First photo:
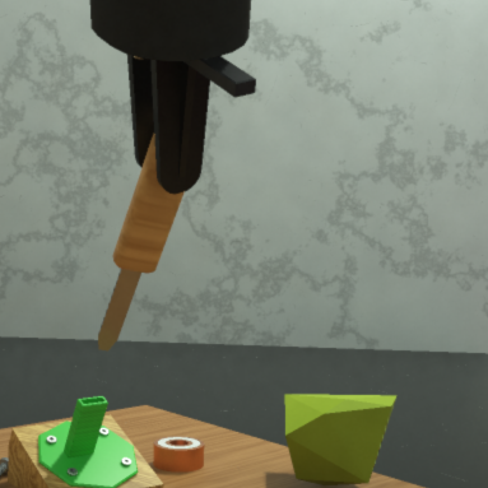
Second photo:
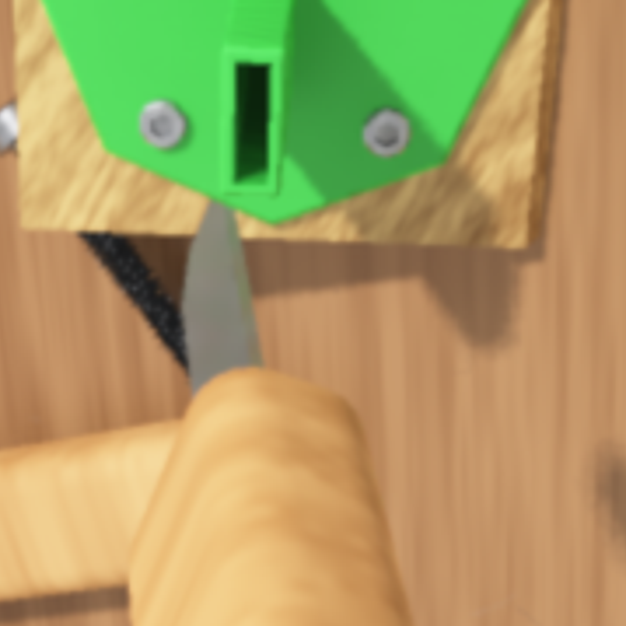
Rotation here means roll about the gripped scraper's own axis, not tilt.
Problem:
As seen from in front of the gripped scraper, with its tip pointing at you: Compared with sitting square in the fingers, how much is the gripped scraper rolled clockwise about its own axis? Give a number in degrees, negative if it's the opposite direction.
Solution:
-20
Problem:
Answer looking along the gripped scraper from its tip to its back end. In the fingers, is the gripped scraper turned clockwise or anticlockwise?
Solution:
Anticlockwise
